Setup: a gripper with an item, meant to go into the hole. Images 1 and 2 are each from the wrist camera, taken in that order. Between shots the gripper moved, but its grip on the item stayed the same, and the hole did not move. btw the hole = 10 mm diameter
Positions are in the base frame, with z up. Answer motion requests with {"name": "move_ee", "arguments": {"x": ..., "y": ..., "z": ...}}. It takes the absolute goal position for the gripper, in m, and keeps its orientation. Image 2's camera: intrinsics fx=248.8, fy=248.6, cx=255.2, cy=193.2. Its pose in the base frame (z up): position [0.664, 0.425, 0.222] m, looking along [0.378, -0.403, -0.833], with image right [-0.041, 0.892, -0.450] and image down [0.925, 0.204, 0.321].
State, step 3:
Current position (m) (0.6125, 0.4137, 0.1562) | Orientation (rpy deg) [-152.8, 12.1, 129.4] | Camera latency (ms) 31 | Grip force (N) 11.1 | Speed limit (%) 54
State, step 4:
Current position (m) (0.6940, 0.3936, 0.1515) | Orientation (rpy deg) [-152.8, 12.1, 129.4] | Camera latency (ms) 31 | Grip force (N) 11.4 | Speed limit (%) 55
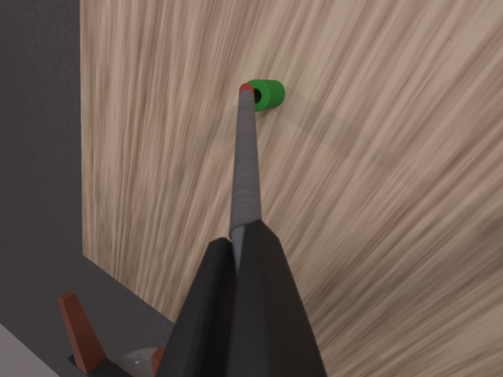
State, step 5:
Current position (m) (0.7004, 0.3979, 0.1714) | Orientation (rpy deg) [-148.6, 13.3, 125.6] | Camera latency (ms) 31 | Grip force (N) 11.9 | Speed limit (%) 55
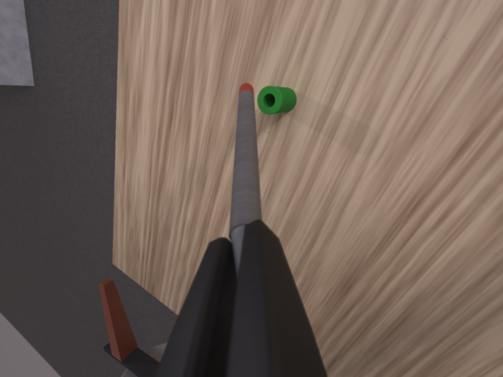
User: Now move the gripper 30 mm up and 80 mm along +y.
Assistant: {"name": "move_ee", "arguments": {"x": 0.7004, "y": 0.4779, "z": 0.2014}}

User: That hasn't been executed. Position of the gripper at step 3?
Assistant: (0.6125, 0.4137, 0.1562)
